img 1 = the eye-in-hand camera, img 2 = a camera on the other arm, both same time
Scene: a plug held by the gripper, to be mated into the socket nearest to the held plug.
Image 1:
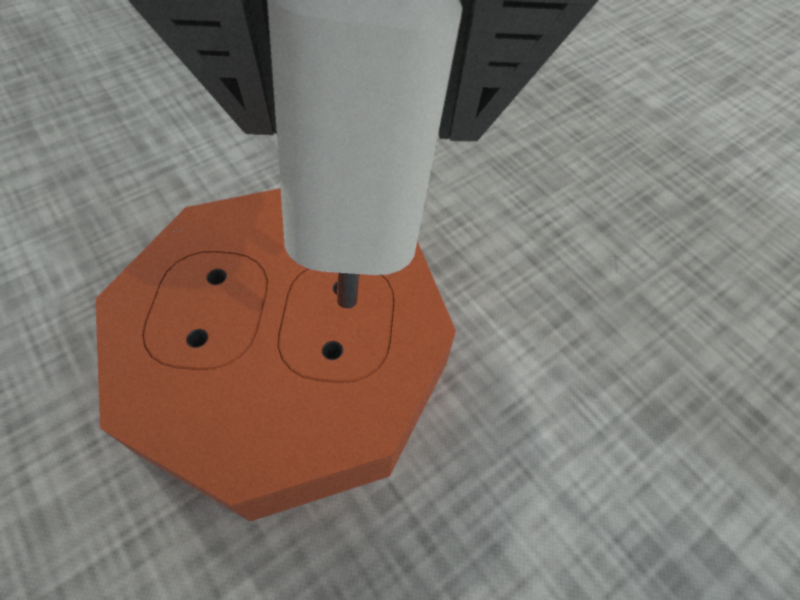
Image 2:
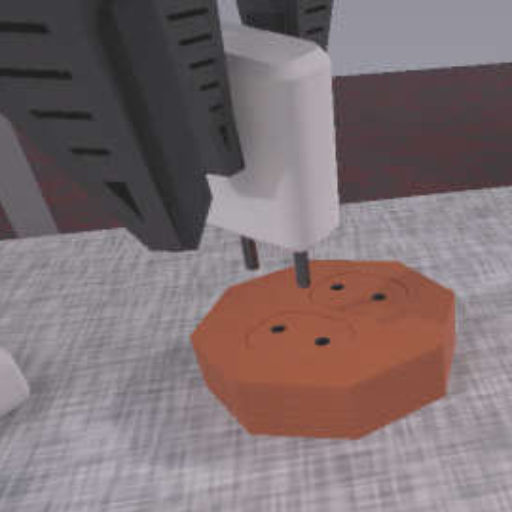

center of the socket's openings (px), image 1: (337, 318)
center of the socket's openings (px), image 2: (299, 335)
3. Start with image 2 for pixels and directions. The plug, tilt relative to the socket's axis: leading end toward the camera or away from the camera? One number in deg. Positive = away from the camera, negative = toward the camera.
9
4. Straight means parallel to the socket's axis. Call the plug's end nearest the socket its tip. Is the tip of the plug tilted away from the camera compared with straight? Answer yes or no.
yes
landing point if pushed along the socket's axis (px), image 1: (352, 320)
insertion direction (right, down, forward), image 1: [-0.05, 0.53, 0.85]
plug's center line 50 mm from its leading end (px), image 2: (253, 105)
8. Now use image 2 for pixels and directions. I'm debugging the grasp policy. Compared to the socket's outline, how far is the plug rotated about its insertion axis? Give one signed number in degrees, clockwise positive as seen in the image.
-5°
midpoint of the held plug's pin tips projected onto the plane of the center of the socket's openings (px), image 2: (292, 340)
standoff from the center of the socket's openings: 0.023 m
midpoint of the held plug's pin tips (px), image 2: (278, 276)
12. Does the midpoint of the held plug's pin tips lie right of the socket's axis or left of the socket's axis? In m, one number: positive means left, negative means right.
0.003
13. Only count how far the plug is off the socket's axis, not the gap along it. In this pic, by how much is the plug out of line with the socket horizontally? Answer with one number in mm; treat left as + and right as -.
+3 mm
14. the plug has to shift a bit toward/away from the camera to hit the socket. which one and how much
away, 3 mm
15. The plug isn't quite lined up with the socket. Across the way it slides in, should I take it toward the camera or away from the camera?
away
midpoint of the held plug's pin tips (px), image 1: (349, 270)
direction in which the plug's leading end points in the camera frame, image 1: [-0.12, 0.64, 0.76]
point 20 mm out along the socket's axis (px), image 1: (333, 275)
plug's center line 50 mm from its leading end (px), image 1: (362, 48)
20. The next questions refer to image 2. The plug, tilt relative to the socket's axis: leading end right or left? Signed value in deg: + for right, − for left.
-4
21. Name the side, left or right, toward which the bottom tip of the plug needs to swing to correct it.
right
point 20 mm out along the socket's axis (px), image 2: (288, 280)
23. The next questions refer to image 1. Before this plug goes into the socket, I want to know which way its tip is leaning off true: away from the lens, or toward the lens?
Toward the lens
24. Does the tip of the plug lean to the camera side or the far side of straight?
It leans to the camera side, by 8°.
